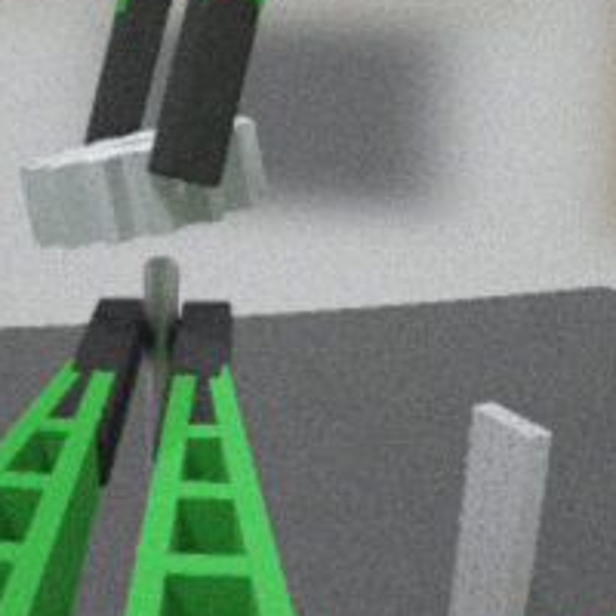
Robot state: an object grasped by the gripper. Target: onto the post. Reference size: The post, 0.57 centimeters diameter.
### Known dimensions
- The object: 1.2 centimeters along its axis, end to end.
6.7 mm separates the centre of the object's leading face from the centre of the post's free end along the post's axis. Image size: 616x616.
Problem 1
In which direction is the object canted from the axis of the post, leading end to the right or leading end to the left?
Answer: right

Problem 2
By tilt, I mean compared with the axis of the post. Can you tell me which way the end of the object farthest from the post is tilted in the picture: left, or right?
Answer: Left

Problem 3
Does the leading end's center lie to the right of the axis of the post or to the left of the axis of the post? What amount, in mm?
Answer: 1.7 mm left

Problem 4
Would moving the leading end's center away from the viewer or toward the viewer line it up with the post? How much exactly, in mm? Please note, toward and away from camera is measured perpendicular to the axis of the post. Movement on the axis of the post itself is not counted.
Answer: Hard to tell from this view: probably between 2.0 mm toward and 8.0 mm away. A closer look or another angle would help.

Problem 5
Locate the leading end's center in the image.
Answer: [150, 216]

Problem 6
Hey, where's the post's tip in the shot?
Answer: [161, 258]

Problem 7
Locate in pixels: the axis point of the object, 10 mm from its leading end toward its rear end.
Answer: [137, 153]

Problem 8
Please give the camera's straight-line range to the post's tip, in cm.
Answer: 13.7 cm

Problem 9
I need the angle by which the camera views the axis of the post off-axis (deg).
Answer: 77.6

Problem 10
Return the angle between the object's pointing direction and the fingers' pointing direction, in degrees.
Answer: 25.6

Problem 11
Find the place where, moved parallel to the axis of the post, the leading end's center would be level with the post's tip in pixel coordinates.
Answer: [150, 259]

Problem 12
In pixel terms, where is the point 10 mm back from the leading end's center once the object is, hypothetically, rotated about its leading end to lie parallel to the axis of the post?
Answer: [151, 151]
